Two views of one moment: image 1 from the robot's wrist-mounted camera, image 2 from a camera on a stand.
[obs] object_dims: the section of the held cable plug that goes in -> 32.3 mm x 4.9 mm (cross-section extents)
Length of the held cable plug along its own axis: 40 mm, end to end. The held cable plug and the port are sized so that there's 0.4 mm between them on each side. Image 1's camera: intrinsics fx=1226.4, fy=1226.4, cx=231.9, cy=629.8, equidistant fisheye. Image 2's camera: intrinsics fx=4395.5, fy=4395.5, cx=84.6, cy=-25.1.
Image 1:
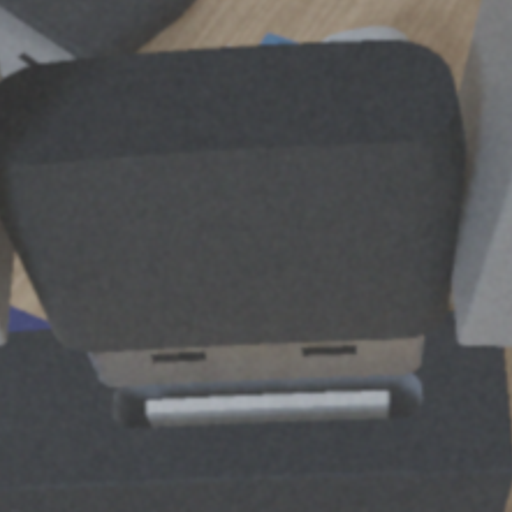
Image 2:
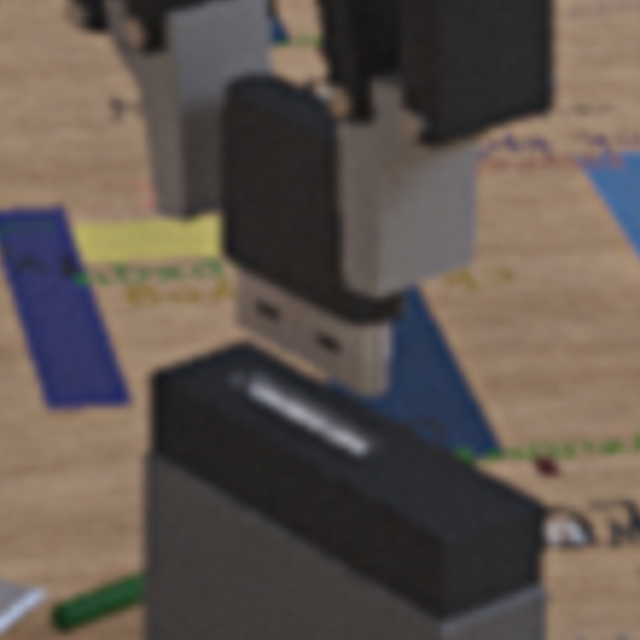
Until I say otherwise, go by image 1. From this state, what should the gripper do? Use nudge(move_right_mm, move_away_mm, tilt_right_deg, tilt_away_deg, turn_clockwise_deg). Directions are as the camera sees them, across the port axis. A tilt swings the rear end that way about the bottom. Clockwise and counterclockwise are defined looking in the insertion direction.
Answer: nudge(0.1, 0.2, 0, 0, 0)

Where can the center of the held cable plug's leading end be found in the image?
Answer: (258, 359)

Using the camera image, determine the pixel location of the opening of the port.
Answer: (266, 398)

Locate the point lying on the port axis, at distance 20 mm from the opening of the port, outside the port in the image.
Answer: (250, 302)

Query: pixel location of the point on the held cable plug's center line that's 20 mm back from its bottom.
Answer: (239, 248)

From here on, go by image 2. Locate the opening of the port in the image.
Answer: (307, 412)

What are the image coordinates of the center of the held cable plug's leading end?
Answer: (310, 356)

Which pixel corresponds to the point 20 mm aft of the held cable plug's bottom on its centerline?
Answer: (311, 234)

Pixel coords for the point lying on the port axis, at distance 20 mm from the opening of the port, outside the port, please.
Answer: (309, 291)

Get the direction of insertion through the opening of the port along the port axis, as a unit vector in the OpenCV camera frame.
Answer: [0.00, 0.93, 0.36]

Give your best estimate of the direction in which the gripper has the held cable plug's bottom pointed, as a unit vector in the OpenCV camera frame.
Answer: [0.01, 0.93, 0.36]

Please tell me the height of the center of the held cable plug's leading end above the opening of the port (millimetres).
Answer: 9.3

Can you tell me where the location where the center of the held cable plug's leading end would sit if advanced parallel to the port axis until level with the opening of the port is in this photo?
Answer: (308, 411)

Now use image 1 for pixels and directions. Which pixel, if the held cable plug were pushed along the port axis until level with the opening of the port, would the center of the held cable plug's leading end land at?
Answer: (265, 400)
